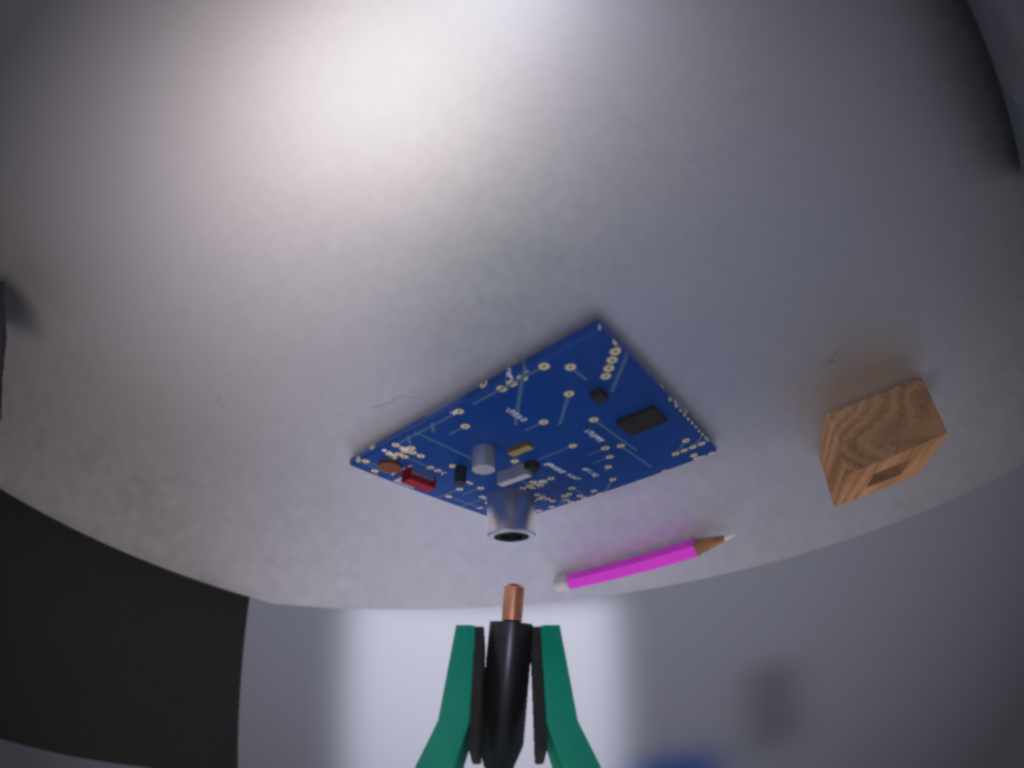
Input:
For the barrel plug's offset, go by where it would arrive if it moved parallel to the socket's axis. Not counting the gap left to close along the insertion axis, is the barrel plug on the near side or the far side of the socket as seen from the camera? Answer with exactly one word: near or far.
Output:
far
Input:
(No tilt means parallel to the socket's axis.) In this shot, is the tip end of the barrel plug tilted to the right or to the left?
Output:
It's tilted to the right.
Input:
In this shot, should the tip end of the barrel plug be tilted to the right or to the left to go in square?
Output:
It should be tilted to the left.
